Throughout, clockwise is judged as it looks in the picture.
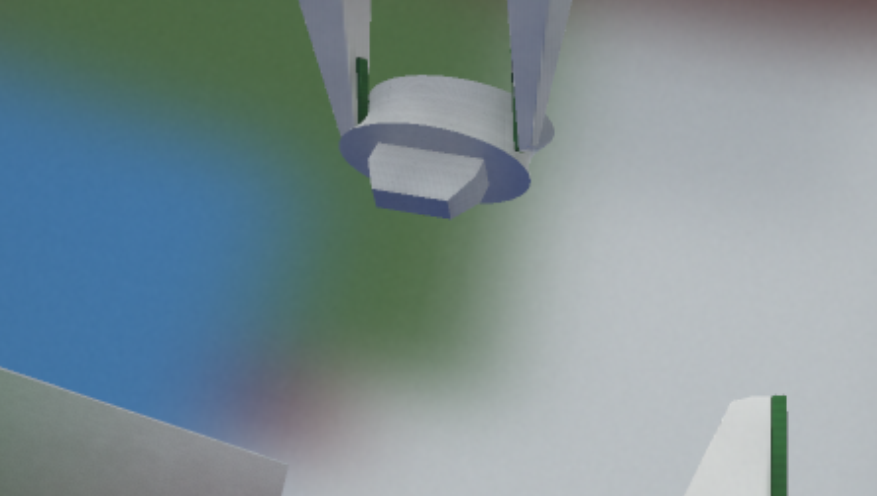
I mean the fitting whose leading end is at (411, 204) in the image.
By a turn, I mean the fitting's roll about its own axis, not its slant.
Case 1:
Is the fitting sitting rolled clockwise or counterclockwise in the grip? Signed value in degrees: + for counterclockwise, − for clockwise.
-16
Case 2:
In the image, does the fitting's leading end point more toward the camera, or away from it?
Toward
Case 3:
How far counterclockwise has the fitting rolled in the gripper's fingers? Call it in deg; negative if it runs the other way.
-16
